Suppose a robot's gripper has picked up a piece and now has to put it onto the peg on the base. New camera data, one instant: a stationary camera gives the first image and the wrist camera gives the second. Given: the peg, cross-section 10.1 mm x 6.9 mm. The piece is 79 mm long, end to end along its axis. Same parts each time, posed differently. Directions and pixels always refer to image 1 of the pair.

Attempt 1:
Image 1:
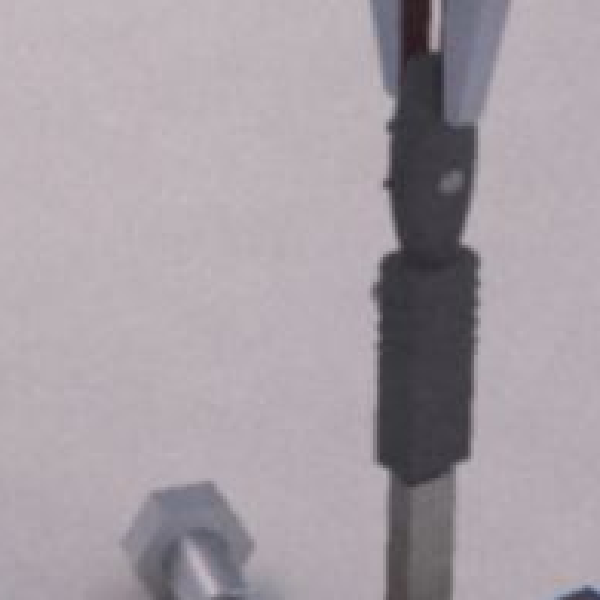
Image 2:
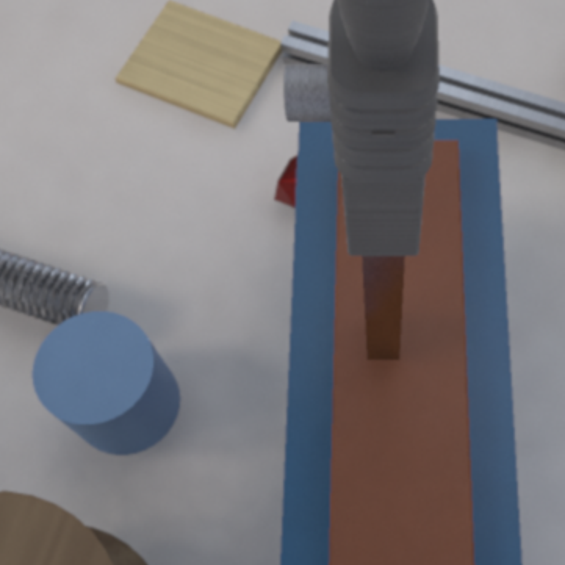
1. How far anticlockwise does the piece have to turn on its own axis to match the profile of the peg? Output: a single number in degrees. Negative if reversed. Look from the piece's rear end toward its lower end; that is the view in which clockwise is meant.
0

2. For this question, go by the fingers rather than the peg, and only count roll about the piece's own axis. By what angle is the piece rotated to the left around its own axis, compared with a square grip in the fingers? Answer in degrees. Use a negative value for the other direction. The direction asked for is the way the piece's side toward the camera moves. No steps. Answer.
0

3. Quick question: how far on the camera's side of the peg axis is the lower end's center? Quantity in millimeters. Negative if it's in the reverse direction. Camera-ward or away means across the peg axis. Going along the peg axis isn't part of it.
0.0
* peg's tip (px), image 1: (422, 471)

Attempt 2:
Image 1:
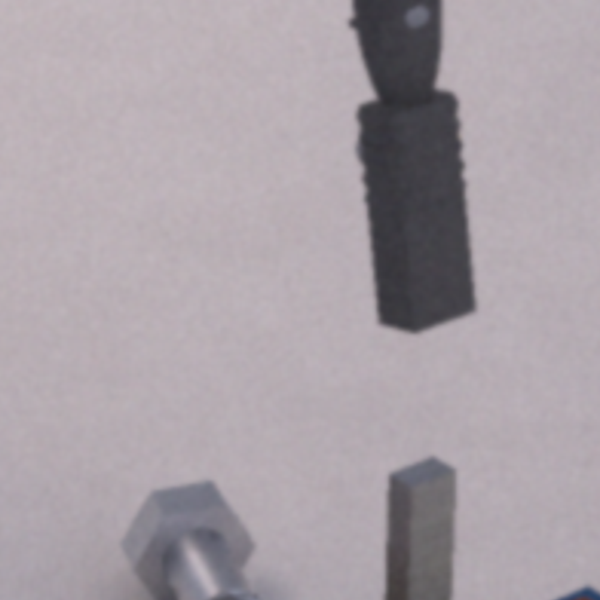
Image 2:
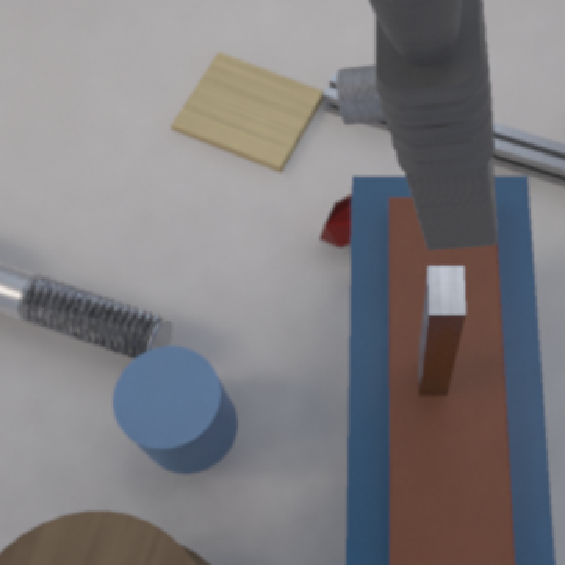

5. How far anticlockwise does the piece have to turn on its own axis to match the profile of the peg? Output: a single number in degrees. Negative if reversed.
0

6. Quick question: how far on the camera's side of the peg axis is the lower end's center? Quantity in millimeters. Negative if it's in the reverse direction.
0.1
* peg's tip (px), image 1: (422, 471)

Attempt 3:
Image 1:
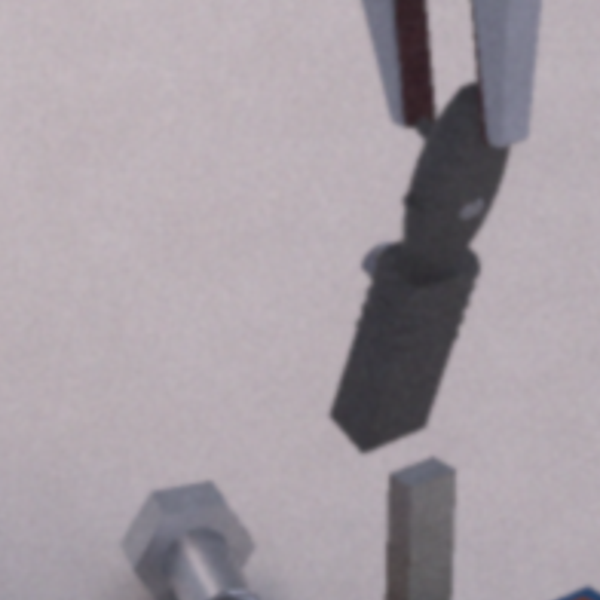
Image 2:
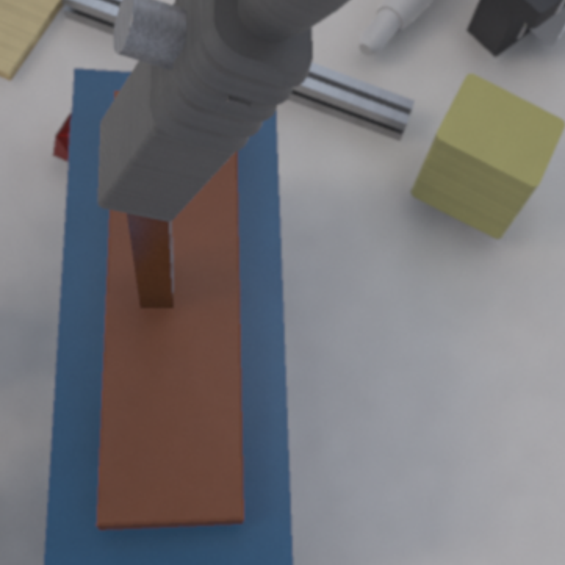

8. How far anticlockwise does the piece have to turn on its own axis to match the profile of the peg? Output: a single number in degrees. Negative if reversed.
-1

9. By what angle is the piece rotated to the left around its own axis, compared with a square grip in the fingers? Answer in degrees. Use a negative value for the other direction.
-5

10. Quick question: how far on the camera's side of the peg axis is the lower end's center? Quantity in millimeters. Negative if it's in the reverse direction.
6.0
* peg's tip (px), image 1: (422, 471)

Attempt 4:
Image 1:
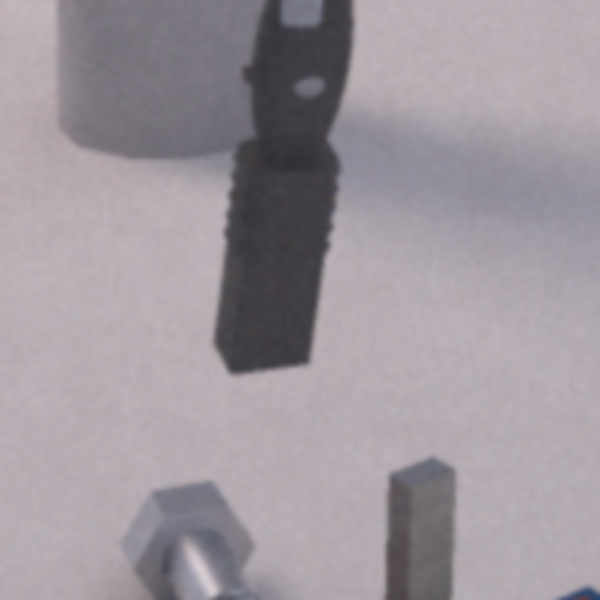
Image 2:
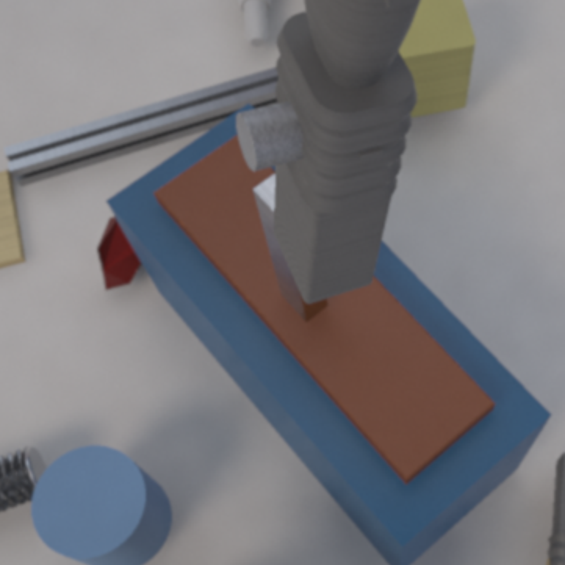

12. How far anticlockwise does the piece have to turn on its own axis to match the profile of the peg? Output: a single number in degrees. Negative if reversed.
17

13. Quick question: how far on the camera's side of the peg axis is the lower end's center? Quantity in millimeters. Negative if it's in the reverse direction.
8.4
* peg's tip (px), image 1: (422, 471)

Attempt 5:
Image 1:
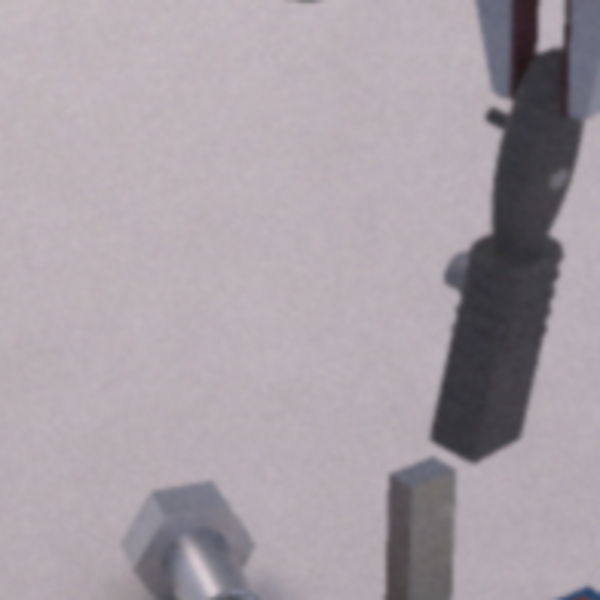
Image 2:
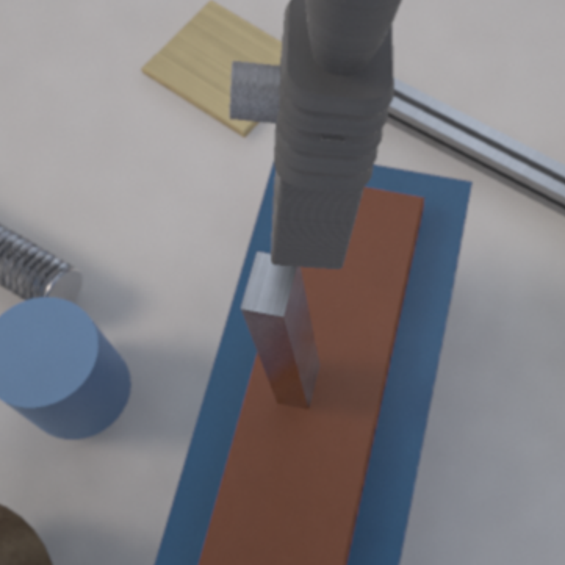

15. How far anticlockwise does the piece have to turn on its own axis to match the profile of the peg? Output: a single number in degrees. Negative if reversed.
-12

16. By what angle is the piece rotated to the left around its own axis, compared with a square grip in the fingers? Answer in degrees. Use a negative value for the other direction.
-1

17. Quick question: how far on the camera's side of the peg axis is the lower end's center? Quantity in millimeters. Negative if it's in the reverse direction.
-1.5
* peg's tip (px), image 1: (422, 471)

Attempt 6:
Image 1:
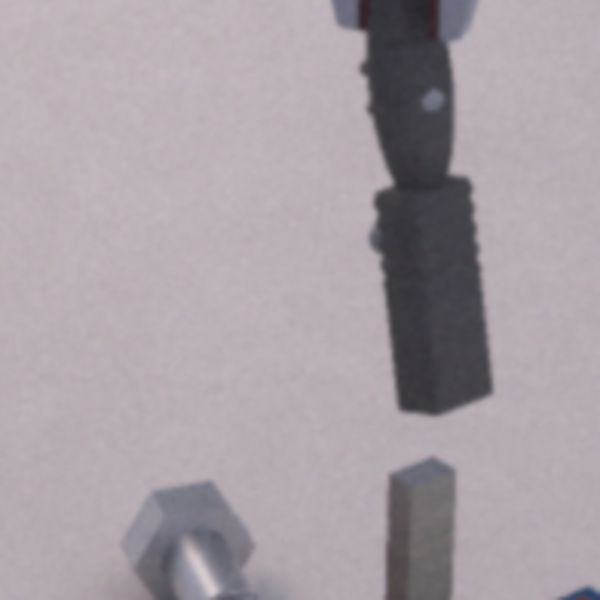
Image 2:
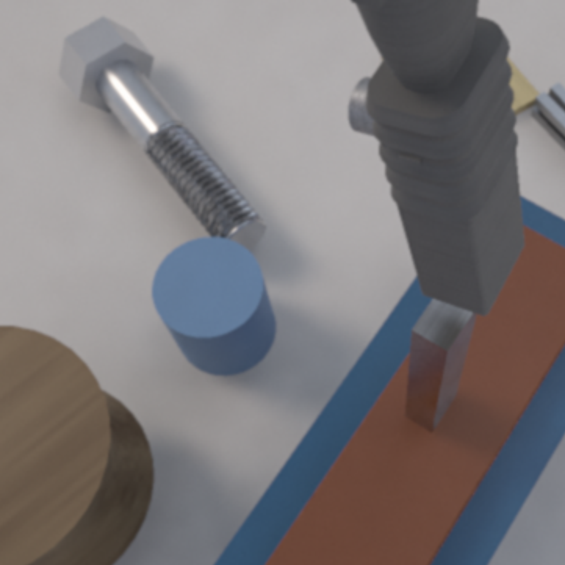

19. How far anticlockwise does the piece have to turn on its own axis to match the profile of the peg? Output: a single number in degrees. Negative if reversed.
-5

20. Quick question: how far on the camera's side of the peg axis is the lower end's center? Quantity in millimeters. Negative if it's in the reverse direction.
-0.9
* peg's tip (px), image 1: (422, 471)
